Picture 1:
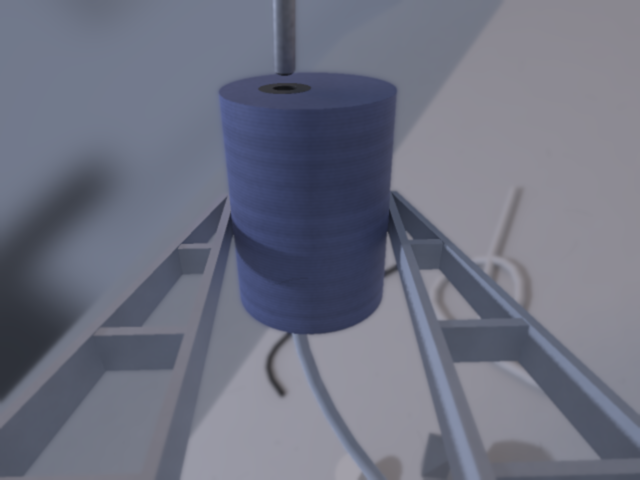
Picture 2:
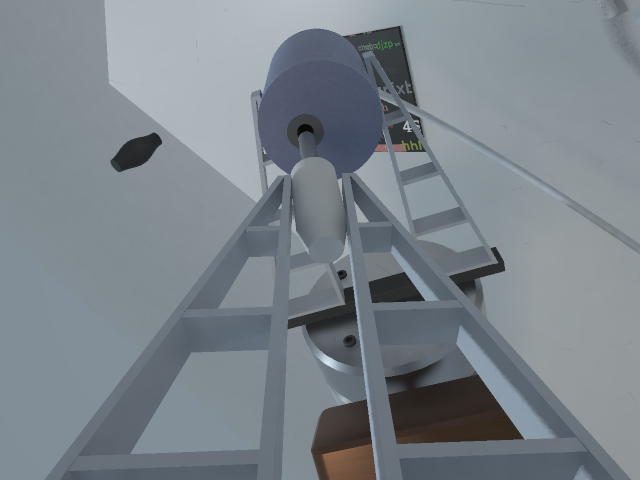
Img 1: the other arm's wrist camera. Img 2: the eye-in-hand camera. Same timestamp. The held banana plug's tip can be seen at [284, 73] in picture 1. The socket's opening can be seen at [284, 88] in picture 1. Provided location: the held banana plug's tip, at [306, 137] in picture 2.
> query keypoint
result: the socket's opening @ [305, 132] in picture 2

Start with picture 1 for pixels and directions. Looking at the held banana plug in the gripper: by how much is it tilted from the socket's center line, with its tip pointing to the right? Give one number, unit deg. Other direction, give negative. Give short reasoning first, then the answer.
Tip at [284, 73]
10 mm back along its center line: [283, 11]
If it were straight, that would be at [281, 9]
The difference has a component of 1.7 px to the right
At about 6.14 px/mm, that's 1.7 / 6.14 = 0.3 mm
Its tail end leans asin(0.3 / 10) = 2° that way, so its tip points to the left
Answer: -2
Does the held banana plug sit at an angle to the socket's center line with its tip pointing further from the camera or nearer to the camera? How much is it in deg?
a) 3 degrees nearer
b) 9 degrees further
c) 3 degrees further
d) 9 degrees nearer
b
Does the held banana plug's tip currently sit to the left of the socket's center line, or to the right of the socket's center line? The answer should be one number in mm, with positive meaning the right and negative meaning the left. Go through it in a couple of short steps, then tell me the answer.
Tip at [284, 73], socket at [284, 88]
Gap along the axis ≈ 2.7 mm
Pushed straight in, it lands at [285, 88]
Its miss has a component of 0.2 px to the right
Scale that way ≈ 5.64 px/mm
Offset = 0.2 / 5.64 = 0.0 mm
Answer: 0.0
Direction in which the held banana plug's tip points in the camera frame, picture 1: [-0.03, 0.79, 0.61]
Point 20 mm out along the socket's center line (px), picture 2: [305, 164]
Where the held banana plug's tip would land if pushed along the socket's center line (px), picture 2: [306, 133]
